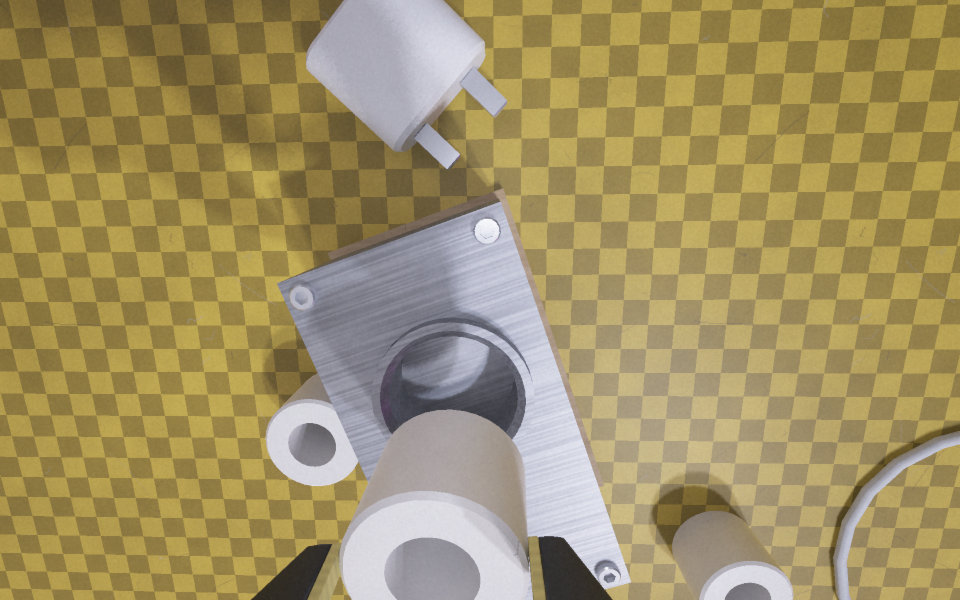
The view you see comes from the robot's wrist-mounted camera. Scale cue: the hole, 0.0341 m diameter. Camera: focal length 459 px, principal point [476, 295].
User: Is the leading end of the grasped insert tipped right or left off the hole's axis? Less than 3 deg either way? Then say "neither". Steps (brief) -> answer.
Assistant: Leading end at [452, 475]
20 mm back along its center line: [438, 545]
If it were straight, that would be at [442, 540]
The difference has a component of 3.6 px left
At about 5.46 px/mm, that's 3.6 / 5.46 = 0.7 mm
Its back end leans asin(0.7 / 20) = 2° that way, so its leading end points right
=> neither
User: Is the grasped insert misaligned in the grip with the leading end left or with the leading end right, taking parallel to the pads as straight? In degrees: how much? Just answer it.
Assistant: Right, 3 deg
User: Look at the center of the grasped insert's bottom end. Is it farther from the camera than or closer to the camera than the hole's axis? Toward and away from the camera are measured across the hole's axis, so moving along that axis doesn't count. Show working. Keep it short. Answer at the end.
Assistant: Leading end at [452, 475], hole at [452, 401]
Gap along the axis ≈ 18.3 mm
Pushed straight in, it lands at [457, 433]
Its miss has a component of 30.9 px farther from the camera
Scale that way ≈ 3.49 px/mm
Offset = 30.9 / 3.49 = 8.9 mm
=> Farther
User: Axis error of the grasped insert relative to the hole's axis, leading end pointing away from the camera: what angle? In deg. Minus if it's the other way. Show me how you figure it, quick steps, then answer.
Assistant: Leading end at [452, 475]
20 mm back along its center line: [438, 545]
If it were straight, that would be at [442, 540]
The difference has a component of 5.1 px farther from the camera
At about 4.65 px/mm, that's 5.1 / 4.65 = 1.1 mm
Its back end leans asin(1.1 / 20) = 3° that way, so its leading end points closer to the camera
=> -3
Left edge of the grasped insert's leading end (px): [380, 461]
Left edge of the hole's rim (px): [388, 390]
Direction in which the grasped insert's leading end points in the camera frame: [0.08, -0.27, 0.96]
